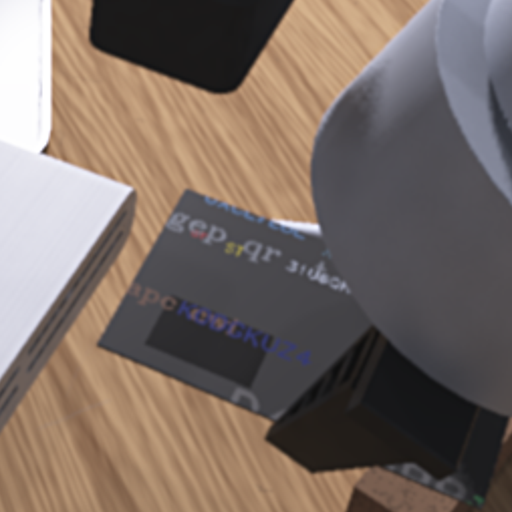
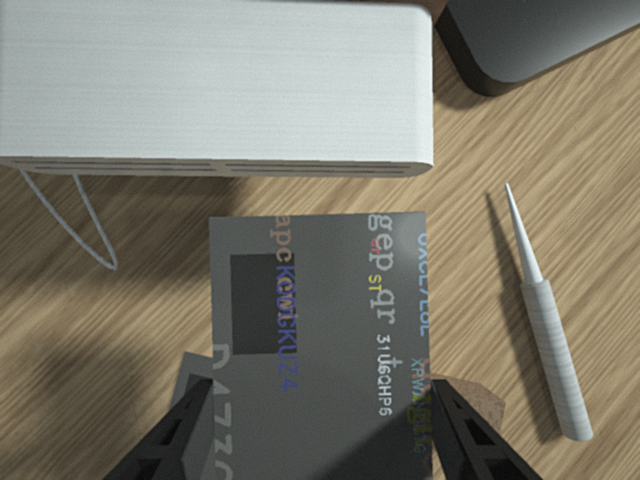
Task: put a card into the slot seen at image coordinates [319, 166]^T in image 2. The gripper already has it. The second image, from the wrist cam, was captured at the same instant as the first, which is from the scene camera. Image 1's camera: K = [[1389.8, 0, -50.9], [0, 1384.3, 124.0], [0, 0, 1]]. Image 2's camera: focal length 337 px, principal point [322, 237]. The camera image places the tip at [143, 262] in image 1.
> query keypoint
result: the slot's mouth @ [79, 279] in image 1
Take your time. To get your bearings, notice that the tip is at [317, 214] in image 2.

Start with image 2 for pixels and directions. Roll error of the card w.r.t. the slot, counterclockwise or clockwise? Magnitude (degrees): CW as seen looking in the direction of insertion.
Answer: Counterclockwise, 2.9°

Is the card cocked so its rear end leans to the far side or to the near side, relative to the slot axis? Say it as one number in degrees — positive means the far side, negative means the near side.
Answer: 2.3

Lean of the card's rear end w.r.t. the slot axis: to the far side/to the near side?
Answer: Far side

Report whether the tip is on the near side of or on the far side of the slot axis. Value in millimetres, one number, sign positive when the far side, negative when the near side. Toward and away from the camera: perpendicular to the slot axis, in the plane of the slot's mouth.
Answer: -16

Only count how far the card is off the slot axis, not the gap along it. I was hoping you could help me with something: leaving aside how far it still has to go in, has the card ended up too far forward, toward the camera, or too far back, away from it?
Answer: forward

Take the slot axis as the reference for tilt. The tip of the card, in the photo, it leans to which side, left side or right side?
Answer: left

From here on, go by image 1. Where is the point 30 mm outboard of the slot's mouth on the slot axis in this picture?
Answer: [192, 325]

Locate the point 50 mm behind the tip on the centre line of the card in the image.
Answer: [349, 345]

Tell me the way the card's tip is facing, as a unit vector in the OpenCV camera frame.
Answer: [-0.88, -0.34, 0.33]

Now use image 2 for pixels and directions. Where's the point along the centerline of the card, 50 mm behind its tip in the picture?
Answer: [322, 414]

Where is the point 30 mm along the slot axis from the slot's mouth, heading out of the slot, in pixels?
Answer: [319, 266]

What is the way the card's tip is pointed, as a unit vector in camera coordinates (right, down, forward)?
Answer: [-0.03, -1.00, 0.00]

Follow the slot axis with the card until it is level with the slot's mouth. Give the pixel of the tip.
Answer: [317, 150]

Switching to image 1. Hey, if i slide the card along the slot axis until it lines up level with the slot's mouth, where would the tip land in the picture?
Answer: [81, 238]
